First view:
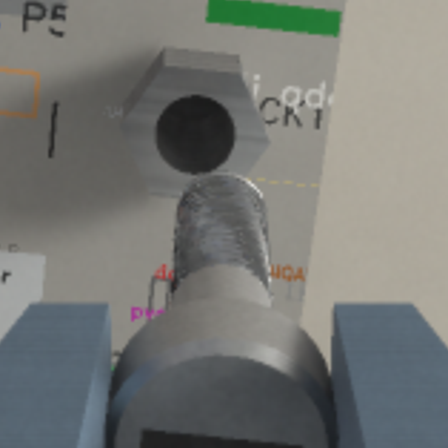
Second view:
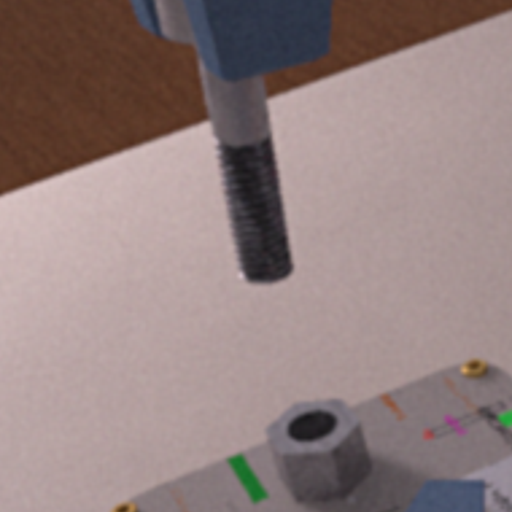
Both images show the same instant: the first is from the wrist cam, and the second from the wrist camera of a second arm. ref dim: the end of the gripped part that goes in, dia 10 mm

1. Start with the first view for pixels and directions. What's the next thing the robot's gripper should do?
Tilt the gripped part's tail end 5.2 deg up in the image, pivoting on its tip. Move the gripped part 2 mm left and 1 mm up in the image. Then push it straight in.
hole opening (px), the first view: (195, 135)
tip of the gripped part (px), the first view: (221, 212)
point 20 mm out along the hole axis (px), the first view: (198, 175)
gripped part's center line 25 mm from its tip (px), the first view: (221, 308)
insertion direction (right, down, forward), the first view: [-0.03, -0.35, 0.94]
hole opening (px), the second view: (312, 426)
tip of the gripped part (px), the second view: (266, 272)
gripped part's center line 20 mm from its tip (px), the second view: (248, 167)
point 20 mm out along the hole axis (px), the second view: (287, 340)
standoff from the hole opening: 33 mm
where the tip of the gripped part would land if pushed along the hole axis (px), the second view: (309, 419)
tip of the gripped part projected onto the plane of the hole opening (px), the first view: (213, 139)
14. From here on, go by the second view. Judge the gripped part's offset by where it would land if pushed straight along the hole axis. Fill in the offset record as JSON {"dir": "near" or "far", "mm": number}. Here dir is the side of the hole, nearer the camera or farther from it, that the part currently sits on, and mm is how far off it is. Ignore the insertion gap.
{"dir": "far", "mm": 2}
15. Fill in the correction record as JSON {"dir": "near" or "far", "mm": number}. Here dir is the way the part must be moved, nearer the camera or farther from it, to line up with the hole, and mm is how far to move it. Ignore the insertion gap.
{"dir": "near", "mm": 2}
